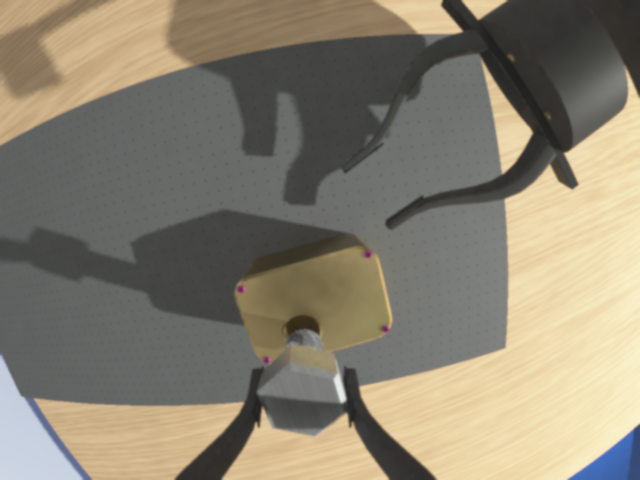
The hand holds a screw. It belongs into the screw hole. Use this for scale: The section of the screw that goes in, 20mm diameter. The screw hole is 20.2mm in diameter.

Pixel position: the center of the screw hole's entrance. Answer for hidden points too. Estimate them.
(302, 332)

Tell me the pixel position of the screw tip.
(304, 345)

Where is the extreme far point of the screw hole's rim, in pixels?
(302, 348)

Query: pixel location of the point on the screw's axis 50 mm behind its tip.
(303, 392)

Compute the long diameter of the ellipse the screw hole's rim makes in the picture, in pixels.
36 px

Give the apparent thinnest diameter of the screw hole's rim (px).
32 px

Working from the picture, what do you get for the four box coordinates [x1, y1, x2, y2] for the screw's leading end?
[287, 330, 320, 360]

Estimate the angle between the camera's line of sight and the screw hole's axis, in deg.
26°

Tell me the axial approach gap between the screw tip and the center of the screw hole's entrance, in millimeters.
8.4 mm

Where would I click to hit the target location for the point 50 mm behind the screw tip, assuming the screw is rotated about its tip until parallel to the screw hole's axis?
(304, 401)

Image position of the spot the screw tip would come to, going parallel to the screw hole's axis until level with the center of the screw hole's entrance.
(304, 338)

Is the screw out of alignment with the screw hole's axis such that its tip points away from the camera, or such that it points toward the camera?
Away

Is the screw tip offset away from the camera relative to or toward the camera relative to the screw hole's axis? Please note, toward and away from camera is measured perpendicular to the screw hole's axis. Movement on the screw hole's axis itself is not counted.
Away
